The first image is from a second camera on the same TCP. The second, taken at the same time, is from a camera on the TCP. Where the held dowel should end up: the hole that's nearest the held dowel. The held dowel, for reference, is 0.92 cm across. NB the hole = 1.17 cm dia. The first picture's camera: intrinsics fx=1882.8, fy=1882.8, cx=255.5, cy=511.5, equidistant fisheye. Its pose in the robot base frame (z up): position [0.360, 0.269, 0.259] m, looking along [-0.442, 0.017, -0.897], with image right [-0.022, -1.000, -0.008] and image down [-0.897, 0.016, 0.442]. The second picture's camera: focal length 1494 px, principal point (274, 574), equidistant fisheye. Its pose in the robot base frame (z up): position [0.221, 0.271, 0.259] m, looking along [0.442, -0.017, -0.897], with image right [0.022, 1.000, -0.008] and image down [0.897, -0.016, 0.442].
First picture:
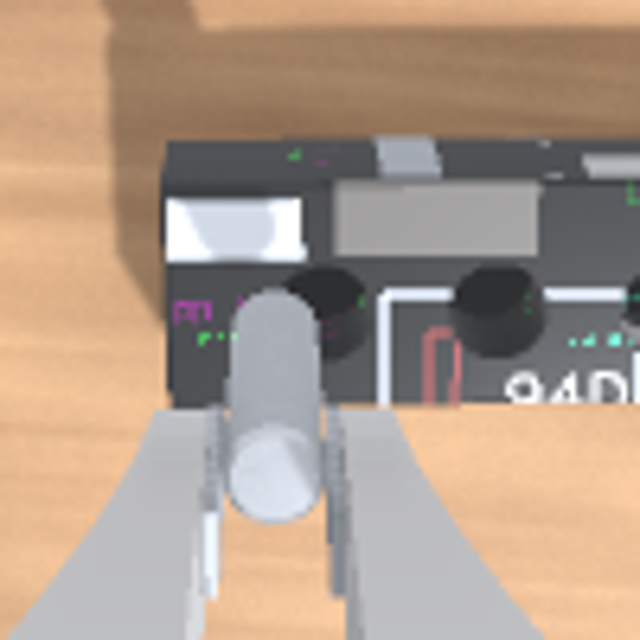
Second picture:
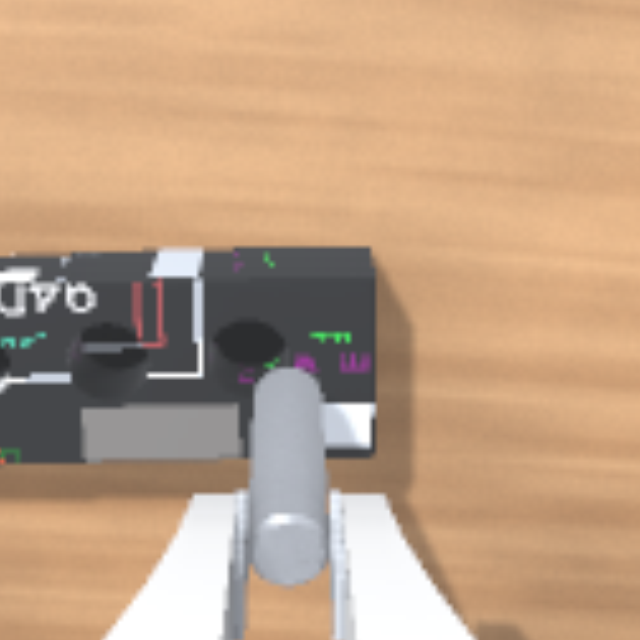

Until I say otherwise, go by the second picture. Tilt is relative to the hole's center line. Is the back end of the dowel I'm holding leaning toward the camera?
No.

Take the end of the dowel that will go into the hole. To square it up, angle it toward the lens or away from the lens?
Away from the lens

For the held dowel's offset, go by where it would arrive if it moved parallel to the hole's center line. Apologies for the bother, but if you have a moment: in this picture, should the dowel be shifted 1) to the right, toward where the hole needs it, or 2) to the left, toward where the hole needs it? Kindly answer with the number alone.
2

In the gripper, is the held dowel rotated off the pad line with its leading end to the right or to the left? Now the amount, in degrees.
left, 0.1 degrees
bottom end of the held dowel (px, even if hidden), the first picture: (274, 329)
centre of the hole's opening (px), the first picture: (323, 314)
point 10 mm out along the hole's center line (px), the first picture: (325, 346)
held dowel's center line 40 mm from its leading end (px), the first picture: (274, 461)
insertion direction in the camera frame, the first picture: [0.01, -0.44, 0.90]
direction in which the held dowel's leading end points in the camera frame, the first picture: [0.01, -0.38, 0.92]
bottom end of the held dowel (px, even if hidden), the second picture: (287, 396)
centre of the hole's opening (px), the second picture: (248, 359)
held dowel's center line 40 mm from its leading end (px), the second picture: (288, 535)
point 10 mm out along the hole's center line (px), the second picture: (246, 381)
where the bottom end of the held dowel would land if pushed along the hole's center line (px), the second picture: (287, 372)
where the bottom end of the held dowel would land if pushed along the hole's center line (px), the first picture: (274, 297)
